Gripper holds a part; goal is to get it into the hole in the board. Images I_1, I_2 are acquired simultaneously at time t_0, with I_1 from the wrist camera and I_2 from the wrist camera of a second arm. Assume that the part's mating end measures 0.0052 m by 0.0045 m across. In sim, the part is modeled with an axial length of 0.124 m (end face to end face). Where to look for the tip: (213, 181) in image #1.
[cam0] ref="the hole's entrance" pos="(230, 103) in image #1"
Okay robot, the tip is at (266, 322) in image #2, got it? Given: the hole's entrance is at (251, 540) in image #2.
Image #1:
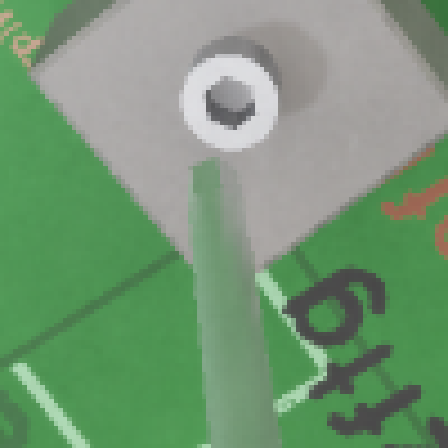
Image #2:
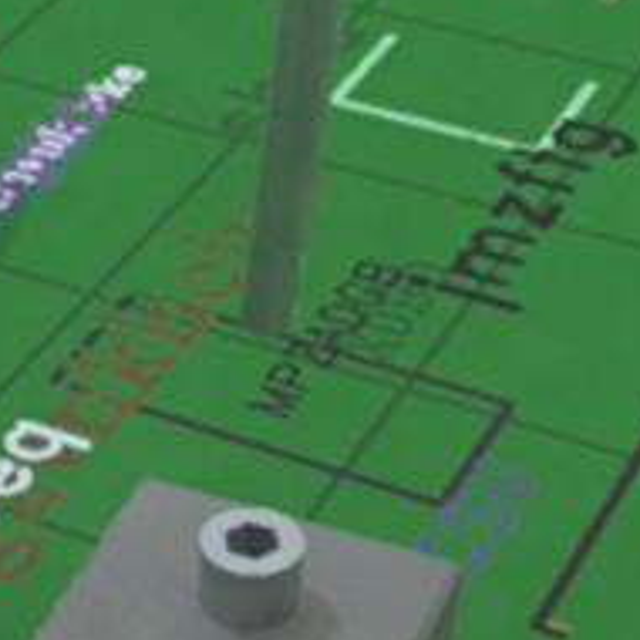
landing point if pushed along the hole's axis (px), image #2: (251, 540)
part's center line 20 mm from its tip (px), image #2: (293, 135)
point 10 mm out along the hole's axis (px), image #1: (223, 132)
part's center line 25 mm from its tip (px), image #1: (224, 274)

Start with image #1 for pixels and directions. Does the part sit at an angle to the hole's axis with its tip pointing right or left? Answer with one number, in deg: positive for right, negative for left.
-6

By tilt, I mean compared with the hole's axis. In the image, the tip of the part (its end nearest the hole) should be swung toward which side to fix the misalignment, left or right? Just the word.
right
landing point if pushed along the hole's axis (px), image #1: (229, 103)

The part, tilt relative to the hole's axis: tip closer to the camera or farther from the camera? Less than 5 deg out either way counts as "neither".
neither

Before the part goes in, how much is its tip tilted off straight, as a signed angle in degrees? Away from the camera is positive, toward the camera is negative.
+2°
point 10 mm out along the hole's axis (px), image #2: (257, 458)
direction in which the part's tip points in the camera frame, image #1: [-0.12, -0.48, 0.87]

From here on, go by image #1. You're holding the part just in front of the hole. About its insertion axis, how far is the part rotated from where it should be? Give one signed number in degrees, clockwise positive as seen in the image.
+17°

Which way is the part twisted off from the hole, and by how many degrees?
Clockwise, 17°
